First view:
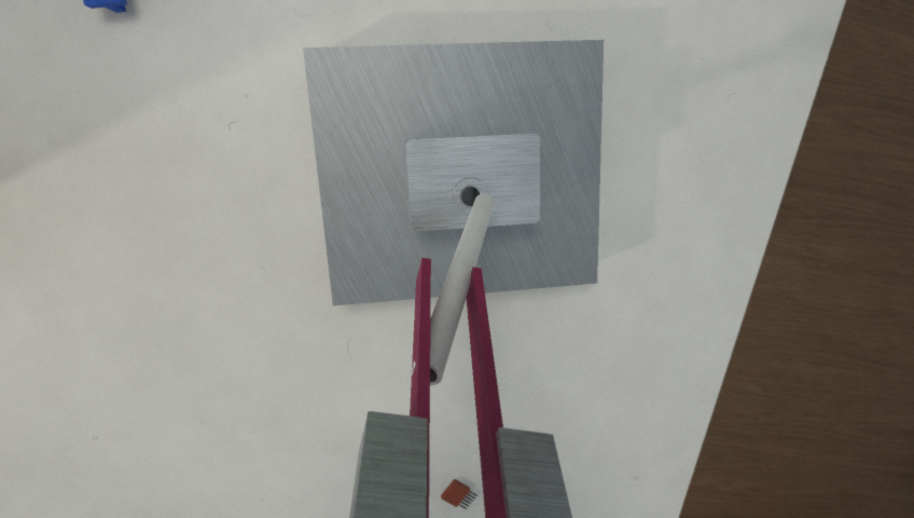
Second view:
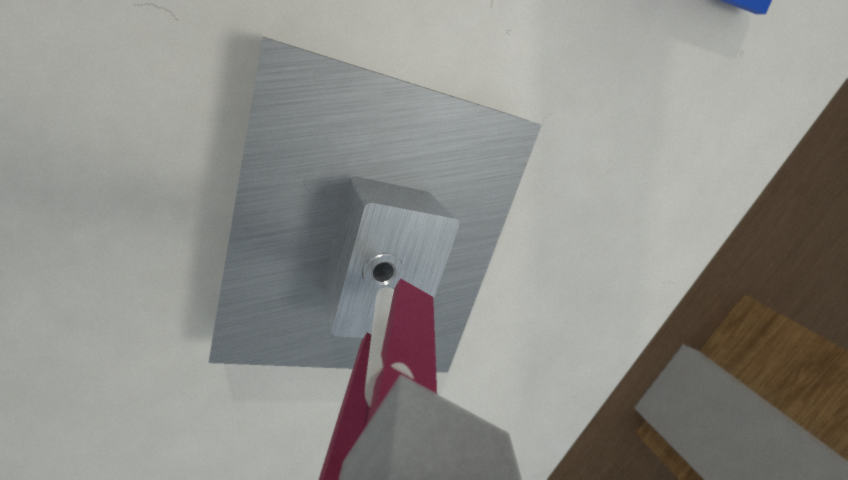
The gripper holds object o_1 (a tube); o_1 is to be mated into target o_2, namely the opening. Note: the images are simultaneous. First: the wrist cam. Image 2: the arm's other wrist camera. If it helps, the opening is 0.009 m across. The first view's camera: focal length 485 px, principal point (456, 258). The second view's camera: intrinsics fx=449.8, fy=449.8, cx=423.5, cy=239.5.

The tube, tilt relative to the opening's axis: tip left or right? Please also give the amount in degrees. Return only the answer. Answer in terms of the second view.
right, 3 degrees

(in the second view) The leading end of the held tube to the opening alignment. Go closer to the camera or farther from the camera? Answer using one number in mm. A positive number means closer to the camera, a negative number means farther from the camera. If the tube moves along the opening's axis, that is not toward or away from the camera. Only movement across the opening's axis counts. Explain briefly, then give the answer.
Tip at (387, 298), opening at (383, 273)
Gap along the axis ≈ 14.1 mm
Pushed straight in, it lands at (379, 280)
Its miss has a component of 4.4 px farther from the camera
Scale that way ≈ 2.05 px/mm
Offset = 4.4 / 2.05 = 2.1 mm
Final answer: 2.1

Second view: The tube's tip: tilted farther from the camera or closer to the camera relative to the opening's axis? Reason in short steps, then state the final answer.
If it were straight, the tube would be seen about 34° from end-on
It's seen about 8° from end-on
Its tail end leans 34 - 8 = 26° closer to the camera, so its tip points farther from the camera
Final answer: farther

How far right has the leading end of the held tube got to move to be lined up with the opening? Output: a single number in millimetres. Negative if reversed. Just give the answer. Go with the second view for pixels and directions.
3.1
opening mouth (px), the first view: (471, 196)
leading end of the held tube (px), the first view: (484, 202)
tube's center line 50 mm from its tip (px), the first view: (463, 265)
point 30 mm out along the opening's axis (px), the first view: (482, 205)
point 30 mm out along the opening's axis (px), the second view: (403, 312)
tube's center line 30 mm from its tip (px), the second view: (387, 311)
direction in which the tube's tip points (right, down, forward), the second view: [-0.09, -0.02, 1.00]
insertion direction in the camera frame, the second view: [-0.31, -0.40, 0.86]
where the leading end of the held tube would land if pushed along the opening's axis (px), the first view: (478, 198)
